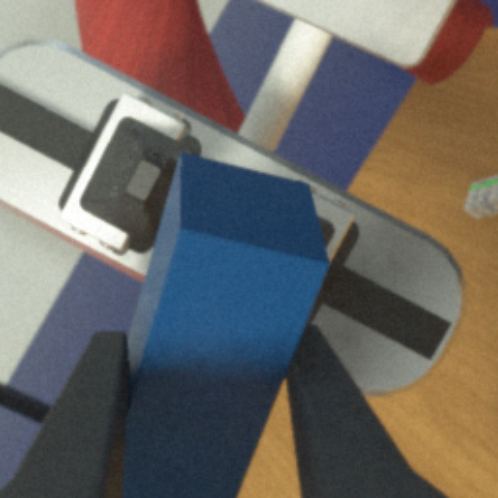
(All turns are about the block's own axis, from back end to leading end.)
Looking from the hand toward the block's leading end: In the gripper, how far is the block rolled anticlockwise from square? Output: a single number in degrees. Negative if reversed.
-17
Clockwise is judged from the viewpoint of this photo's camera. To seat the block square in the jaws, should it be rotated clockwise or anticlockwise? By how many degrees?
17 degrees anticlockwise
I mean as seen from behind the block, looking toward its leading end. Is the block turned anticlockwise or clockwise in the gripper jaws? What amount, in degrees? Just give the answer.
17 degrees clockwise
